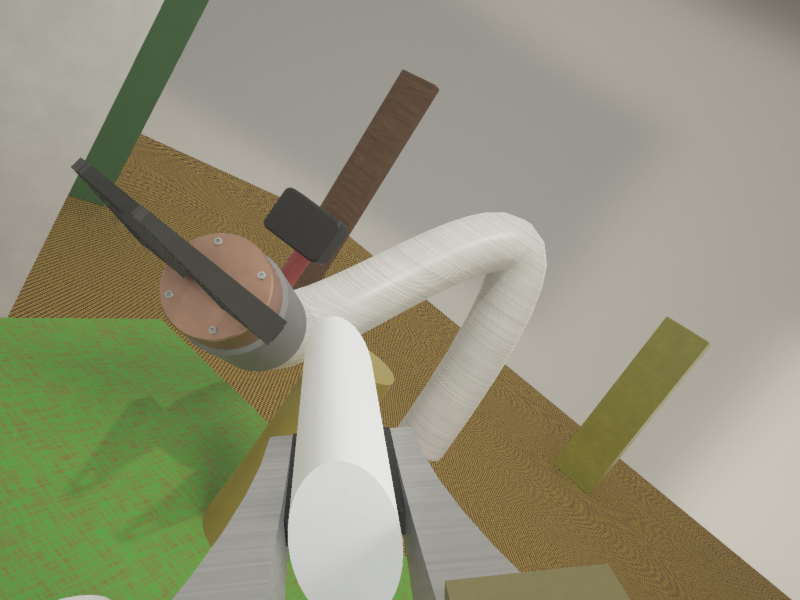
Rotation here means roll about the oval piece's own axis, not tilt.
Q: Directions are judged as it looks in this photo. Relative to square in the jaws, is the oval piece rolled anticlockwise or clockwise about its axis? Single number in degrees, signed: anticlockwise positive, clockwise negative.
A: +5
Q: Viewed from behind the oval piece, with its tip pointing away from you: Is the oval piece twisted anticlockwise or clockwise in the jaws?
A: Anticlockwise
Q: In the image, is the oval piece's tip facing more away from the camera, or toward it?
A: Away
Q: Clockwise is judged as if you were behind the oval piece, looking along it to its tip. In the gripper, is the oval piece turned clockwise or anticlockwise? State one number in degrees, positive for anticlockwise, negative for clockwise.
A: +5
